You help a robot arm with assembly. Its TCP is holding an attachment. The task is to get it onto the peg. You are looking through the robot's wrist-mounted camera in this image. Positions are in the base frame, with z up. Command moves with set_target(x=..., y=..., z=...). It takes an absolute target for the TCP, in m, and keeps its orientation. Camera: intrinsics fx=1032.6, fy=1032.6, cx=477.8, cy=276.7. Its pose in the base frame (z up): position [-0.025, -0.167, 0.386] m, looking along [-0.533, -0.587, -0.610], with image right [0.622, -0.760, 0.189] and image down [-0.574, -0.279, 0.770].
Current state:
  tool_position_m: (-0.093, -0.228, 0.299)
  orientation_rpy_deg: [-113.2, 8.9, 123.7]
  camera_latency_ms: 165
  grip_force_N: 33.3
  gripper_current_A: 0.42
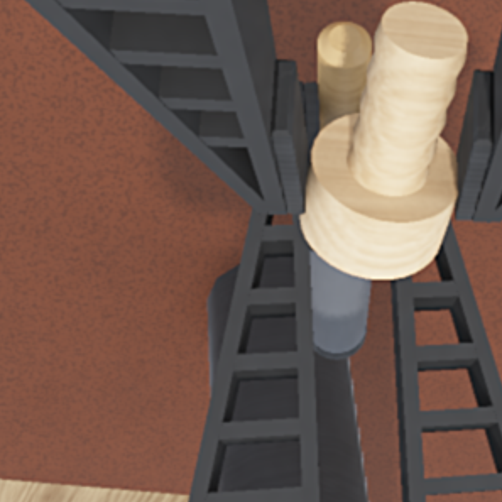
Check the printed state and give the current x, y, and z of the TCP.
(-0.093, -0.228, 0.299)

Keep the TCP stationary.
set_target(x=-0.093, y=-0.228, z=0.299)
